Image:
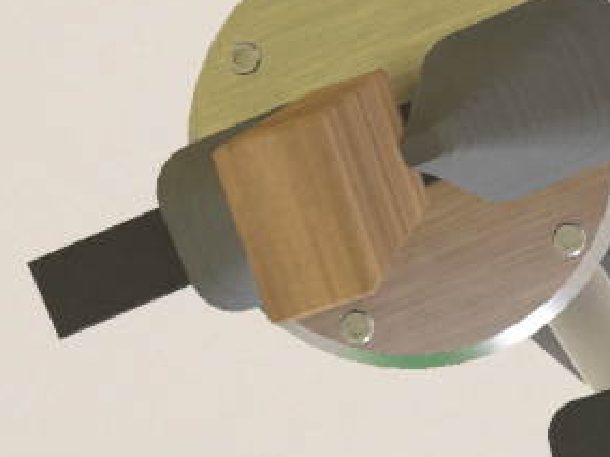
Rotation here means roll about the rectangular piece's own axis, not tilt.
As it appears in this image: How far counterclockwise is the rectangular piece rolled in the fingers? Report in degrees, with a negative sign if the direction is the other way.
-4.5
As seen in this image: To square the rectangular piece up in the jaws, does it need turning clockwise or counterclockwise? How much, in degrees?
Counterclockwise, 4.5 degrees
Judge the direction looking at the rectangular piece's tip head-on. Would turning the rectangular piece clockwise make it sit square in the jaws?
No
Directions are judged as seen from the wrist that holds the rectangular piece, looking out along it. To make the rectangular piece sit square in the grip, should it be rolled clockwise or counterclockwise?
Clockwise
